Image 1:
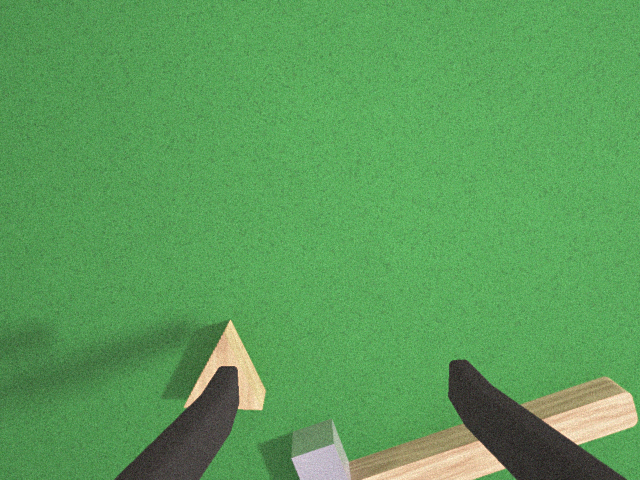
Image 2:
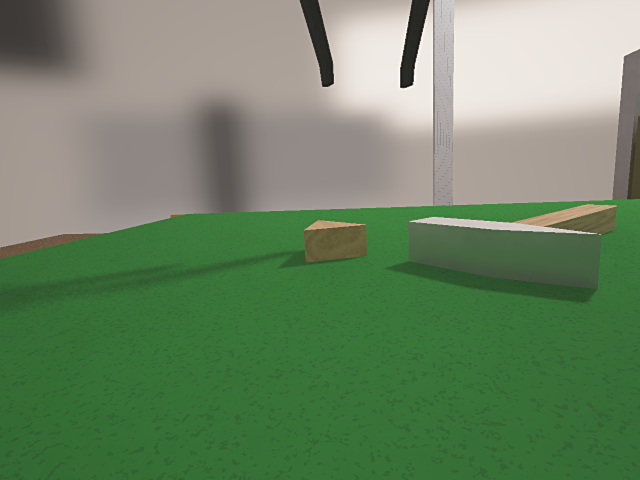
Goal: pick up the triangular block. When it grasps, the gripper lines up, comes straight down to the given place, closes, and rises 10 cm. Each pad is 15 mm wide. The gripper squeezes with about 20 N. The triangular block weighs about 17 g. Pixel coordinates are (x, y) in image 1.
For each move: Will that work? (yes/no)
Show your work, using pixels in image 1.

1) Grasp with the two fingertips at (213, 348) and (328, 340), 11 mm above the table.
Way in: a finger hits the triangular block at (208, 368).
Answer: no
